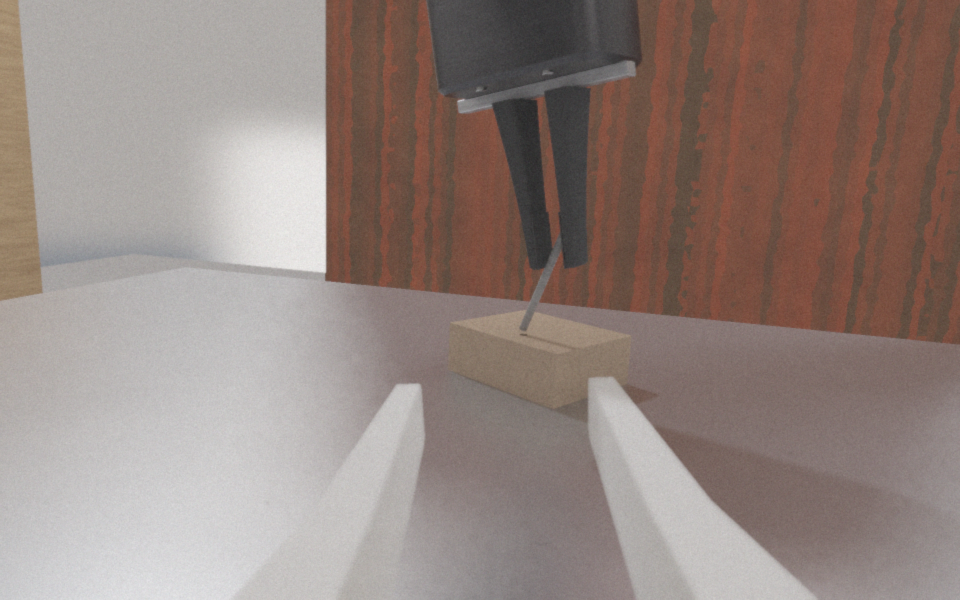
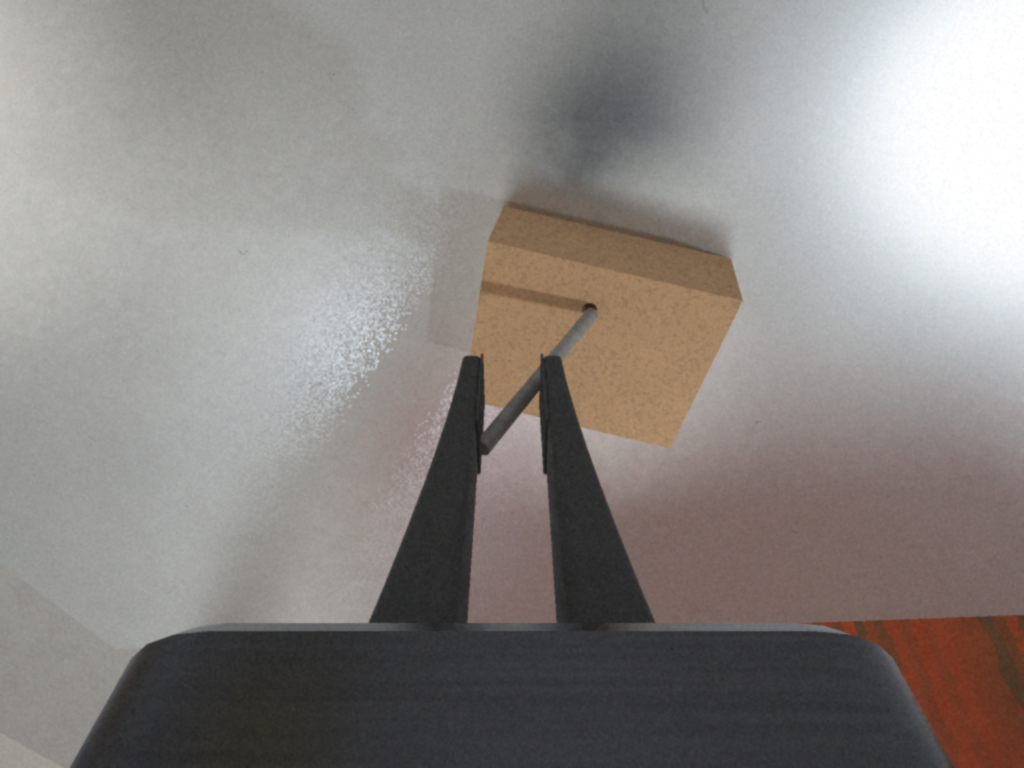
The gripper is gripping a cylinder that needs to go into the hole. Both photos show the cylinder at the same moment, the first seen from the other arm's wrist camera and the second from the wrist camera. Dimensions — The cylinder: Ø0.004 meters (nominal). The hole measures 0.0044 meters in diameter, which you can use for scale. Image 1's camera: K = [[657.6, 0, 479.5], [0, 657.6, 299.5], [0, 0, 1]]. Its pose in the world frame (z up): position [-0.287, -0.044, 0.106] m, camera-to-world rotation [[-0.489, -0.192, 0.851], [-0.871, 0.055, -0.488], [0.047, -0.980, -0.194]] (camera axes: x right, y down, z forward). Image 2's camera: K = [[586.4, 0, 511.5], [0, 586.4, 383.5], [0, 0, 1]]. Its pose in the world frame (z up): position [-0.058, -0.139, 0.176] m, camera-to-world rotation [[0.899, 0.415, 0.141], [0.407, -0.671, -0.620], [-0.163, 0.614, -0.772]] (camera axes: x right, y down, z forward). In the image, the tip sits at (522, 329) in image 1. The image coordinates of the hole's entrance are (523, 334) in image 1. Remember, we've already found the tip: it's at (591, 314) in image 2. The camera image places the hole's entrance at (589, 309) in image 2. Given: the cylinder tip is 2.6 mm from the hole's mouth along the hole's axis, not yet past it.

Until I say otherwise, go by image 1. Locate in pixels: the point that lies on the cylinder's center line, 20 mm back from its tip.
(537, 294)

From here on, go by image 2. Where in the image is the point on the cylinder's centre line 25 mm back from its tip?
(553, 361)

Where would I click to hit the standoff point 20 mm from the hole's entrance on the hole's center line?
(584, 347)

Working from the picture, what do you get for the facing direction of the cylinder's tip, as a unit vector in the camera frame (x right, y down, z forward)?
[0.49, -0.57, 0.66]

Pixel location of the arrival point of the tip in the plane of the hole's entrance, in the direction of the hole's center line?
(592, 309)

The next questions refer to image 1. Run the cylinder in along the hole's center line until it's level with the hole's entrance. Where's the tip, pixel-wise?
(522, 334)

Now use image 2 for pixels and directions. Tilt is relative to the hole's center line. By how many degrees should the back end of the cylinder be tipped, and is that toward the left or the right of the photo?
20°, toward the right.

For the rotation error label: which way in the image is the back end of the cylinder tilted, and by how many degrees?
Left, 20°

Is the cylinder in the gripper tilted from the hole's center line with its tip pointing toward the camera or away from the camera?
Toward
